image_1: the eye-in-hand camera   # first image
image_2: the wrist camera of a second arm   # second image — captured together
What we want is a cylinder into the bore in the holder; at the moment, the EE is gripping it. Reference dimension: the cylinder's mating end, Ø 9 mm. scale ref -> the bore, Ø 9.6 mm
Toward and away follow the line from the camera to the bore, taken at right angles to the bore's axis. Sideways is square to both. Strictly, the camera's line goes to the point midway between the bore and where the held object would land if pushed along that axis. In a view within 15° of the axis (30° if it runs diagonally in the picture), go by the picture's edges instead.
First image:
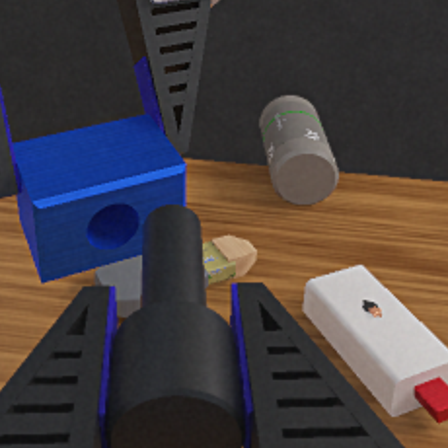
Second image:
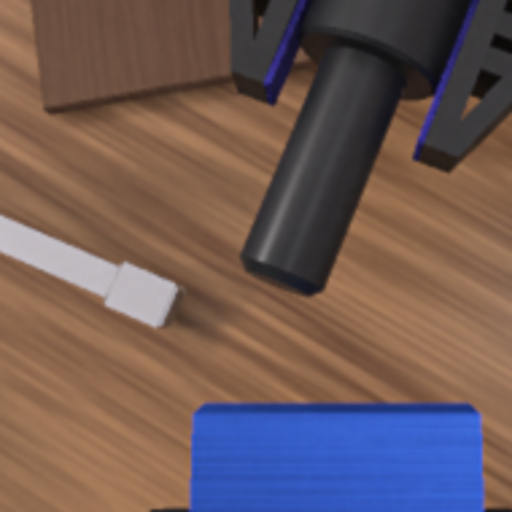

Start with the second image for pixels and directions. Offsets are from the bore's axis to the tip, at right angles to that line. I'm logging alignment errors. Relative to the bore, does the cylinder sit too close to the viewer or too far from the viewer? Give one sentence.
It sits too close to the viewer.
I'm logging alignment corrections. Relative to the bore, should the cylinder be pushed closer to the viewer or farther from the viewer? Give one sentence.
It should be pushed farther from the viewer.
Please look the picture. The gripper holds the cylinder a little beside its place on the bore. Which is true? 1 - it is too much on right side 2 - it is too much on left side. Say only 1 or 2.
2
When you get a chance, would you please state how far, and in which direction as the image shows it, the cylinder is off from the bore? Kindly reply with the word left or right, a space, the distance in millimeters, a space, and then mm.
left 6 mm
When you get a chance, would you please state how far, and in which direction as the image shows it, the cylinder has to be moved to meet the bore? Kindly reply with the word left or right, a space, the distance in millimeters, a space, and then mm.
right 6 mm
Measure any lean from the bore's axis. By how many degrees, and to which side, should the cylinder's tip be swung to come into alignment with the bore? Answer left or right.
22 degrees, right
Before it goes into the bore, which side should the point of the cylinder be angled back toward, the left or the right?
It should be angled back toward the right.
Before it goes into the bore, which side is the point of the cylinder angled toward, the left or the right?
It's angled toward the left.
